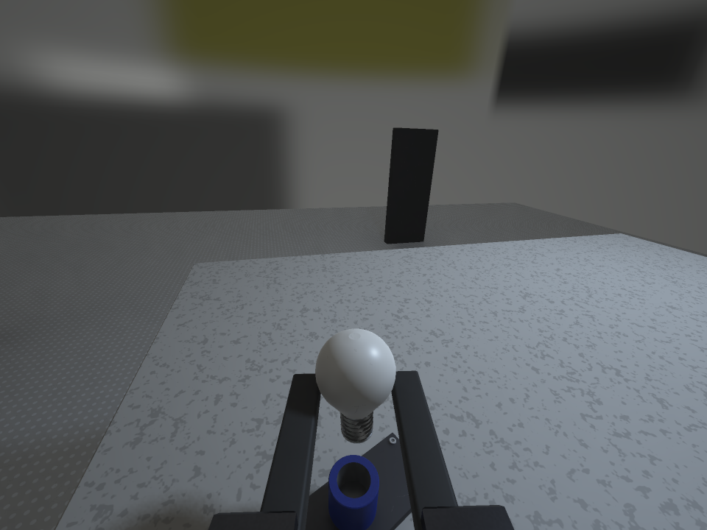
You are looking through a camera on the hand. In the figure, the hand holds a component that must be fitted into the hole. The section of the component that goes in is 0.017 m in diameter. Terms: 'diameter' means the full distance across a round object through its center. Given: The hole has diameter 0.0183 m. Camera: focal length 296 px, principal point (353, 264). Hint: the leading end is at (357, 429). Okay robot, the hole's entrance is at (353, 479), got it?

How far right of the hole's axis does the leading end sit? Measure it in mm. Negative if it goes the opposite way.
0.3
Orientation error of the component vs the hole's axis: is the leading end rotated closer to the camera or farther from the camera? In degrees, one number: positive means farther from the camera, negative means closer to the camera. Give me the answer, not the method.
-1.4
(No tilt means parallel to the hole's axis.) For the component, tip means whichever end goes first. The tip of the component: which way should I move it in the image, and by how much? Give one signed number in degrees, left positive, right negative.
3.3°
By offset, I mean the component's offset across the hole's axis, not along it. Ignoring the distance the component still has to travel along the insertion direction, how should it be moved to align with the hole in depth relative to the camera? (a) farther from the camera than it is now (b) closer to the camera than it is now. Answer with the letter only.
b
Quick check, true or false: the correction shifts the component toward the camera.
True
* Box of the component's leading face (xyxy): [342, 416, 372, 443]
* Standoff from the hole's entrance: 31.2 mm
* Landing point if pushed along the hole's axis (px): (355, 468)
